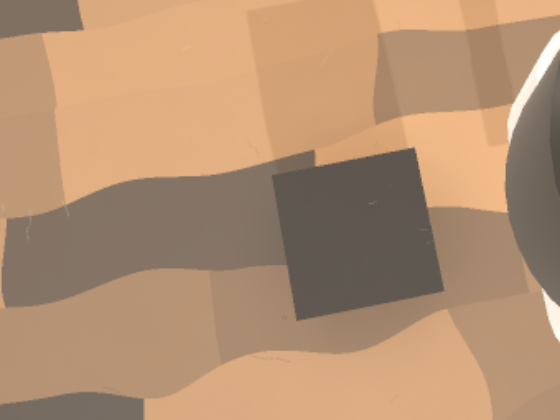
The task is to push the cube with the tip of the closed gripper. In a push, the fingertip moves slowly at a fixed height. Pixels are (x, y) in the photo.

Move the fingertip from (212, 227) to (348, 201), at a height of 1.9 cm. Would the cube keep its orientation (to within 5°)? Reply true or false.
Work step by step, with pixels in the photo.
In the photo, it goes mostly right.
The center of mass is at (362, 238).
The push's line passes above the center of mass.
Pushing right, above the center of mass, turns it clockwise.
Answer: false
